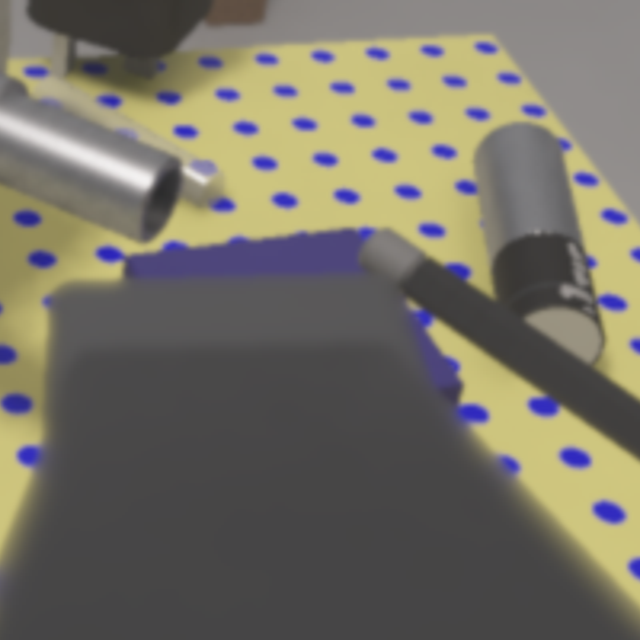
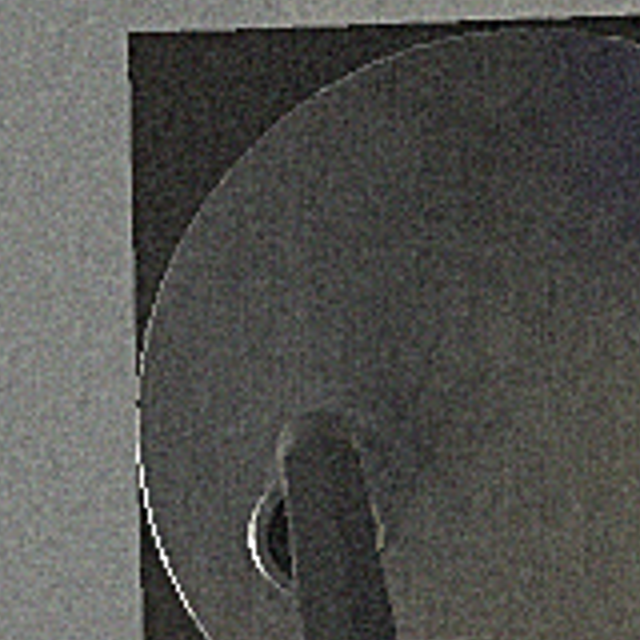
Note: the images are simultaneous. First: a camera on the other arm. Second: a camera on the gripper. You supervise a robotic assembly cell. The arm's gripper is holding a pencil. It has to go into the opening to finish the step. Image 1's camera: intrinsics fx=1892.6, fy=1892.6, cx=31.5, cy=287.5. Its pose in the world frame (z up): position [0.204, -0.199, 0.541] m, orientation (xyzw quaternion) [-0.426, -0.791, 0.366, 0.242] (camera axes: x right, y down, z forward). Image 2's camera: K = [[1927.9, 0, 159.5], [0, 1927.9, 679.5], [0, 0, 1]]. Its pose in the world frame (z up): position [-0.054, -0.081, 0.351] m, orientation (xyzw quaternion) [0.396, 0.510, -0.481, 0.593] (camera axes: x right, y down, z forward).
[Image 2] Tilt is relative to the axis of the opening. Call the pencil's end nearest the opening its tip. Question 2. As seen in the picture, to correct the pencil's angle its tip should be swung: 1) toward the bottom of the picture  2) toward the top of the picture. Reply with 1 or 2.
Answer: 1
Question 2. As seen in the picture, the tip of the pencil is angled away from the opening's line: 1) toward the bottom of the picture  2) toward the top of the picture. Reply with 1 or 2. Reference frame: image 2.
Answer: 2
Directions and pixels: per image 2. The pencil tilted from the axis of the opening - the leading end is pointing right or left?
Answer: Left
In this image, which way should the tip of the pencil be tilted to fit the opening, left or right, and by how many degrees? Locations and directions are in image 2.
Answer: Right, 8 degrees
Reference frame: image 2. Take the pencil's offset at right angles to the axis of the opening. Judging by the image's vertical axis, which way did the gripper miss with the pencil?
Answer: Up
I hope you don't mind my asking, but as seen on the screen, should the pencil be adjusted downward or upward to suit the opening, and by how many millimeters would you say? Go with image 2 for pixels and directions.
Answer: Downward, 14.1 mm
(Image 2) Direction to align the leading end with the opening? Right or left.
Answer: Left
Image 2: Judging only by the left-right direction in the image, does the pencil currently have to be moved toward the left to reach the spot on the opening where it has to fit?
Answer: Yes
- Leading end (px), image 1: [370, 243]
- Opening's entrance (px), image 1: [162, 201]
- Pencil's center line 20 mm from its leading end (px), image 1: [473, 315]
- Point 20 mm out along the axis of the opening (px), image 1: [275, 248]
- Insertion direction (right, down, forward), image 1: [-0.84, -0.38, 0.39]
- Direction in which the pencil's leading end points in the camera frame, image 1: [-0.72, -0.56, 0.42]
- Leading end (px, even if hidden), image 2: [316, 446]
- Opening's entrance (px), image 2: [315, 536]
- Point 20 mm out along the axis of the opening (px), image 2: [298, 569]
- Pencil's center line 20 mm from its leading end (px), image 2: [327, 514]
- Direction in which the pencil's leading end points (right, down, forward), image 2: [0.03, -0.41, 0.91]
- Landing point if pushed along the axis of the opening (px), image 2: [340, 411]
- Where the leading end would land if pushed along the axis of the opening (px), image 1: [202, 176]
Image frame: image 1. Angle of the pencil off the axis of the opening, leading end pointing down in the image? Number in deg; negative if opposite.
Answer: -12
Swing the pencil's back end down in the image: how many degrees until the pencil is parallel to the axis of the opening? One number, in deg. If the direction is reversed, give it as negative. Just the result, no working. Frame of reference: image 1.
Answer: -12
